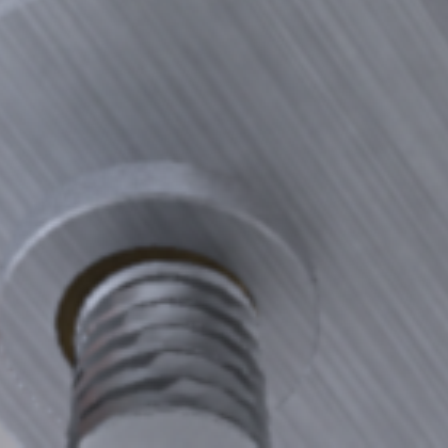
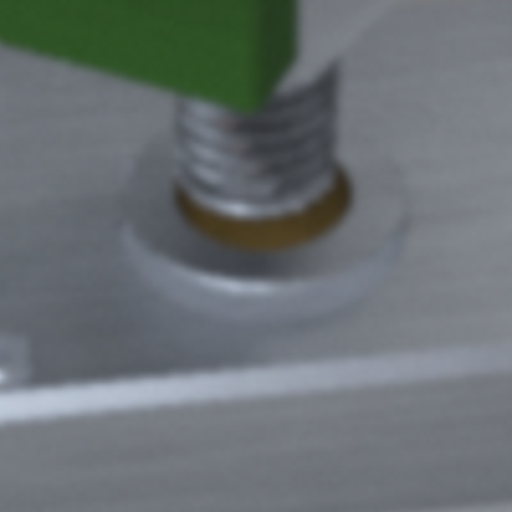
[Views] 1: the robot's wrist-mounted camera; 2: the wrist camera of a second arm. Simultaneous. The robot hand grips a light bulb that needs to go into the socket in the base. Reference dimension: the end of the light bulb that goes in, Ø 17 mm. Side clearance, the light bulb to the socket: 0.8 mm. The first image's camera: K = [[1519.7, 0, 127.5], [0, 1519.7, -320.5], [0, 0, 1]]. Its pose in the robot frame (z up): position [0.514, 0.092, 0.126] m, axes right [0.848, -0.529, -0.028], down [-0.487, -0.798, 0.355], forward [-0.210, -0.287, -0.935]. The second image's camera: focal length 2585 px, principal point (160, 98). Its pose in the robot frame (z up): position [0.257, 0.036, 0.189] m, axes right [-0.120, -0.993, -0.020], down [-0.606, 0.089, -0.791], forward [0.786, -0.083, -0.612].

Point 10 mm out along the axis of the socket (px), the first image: (155, 417)

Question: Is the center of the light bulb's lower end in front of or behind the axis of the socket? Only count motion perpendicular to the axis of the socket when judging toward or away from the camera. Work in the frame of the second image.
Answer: Behind

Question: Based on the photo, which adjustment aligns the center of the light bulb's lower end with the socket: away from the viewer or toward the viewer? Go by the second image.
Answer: Toward
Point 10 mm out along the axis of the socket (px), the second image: (264, 115)
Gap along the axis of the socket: 1.8 mm
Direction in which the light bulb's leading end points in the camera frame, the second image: [0.02, 0.79, 0.61]
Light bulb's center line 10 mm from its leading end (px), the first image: (168, 423)
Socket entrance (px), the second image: (263, 191)

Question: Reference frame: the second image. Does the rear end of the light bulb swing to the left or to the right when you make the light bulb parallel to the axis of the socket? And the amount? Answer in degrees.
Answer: 0°
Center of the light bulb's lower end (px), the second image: (255, 168)
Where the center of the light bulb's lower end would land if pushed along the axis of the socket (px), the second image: (255, 182)
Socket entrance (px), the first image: (157, 327)
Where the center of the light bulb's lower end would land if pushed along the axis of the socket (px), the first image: (169, 316)
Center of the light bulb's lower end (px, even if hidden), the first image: (168, 331)

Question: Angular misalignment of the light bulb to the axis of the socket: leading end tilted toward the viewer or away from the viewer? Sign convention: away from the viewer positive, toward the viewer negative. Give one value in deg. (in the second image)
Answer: 0
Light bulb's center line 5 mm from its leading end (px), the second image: (255, 130)
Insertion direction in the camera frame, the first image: [0.03, -0.35, 0.93]

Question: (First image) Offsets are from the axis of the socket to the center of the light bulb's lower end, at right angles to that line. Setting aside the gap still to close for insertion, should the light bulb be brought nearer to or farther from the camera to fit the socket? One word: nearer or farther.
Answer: farther

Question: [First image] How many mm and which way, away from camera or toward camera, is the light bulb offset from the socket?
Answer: 1.3 mm toward the camera.
